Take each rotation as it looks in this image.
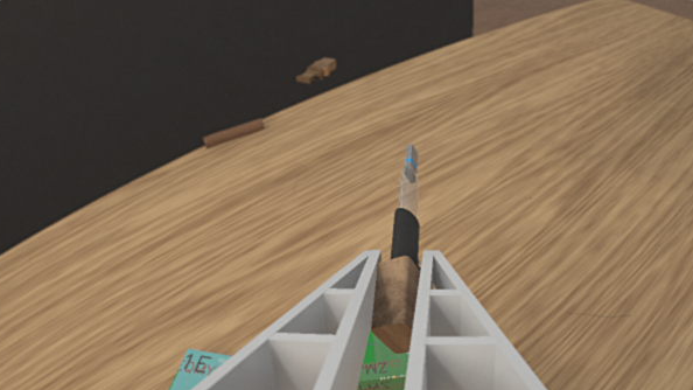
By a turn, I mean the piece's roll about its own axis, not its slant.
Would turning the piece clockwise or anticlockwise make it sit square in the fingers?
Clockwise
